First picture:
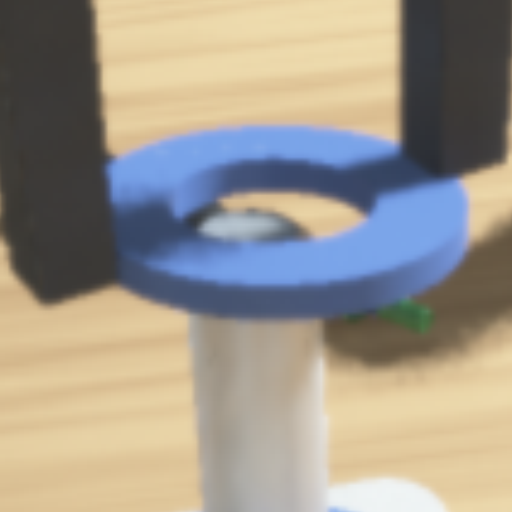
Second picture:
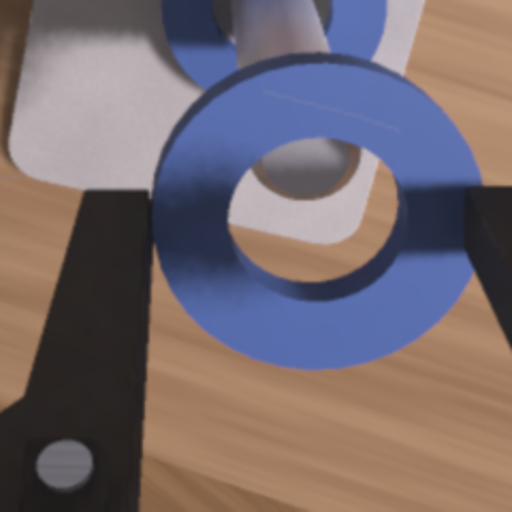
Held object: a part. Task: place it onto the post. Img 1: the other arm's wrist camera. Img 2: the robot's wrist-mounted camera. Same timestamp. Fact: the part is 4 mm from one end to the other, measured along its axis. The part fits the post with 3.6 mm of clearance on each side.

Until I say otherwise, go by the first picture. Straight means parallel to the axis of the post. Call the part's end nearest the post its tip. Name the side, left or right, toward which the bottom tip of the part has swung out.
left
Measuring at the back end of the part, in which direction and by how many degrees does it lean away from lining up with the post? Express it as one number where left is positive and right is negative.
-3°
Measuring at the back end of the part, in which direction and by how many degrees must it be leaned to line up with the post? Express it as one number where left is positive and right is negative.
+3°
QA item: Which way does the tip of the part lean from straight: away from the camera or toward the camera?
The tip leans 5° toward the camera.
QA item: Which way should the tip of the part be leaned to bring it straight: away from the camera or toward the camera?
The tip should be leaned 5° away from the camera.
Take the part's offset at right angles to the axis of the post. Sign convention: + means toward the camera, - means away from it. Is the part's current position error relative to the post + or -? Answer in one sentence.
The error is +.
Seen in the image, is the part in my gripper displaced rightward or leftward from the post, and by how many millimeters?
Rightward, 2.7 mm
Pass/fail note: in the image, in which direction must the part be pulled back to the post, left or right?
Left
